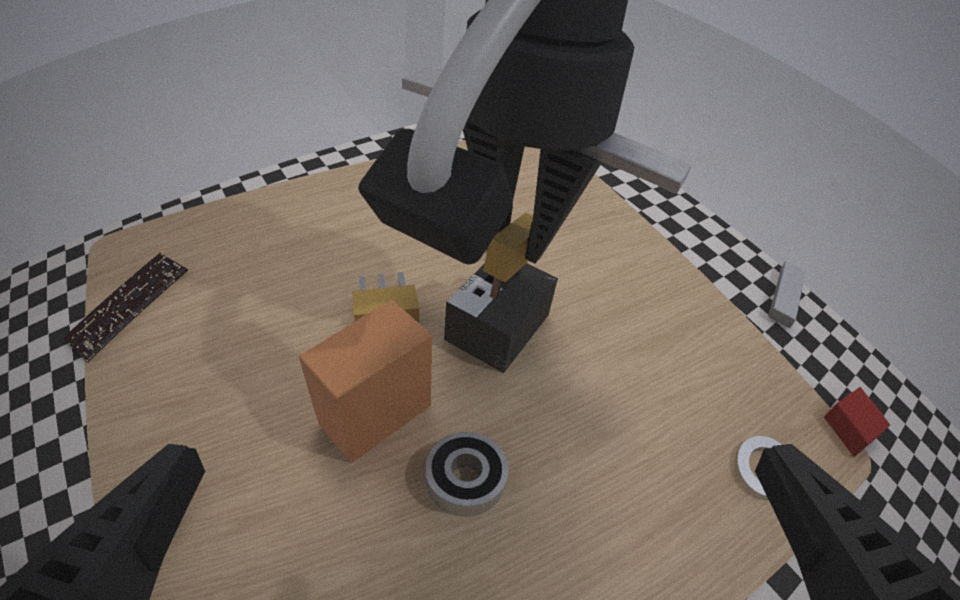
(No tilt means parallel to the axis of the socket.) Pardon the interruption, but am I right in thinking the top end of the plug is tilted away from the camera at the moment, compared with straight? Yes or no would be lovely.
Yes

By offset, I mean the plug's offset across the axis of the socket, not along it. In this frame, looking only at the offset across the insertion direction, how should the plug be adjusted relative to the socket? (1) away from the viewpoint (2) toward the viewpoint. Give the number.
1

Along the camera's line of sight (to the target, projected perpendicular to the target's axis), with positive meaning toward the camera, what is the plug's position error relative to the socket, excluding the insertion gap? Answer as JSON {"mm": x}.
{"mm": 9.2}

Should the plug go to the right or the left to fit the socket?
It should go to the left.

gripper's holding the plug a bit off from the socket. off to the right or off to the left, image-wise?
to the right

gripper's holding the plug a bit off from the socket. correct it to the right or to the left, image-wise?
to the left

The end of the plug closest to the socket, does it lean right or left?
It leans left.
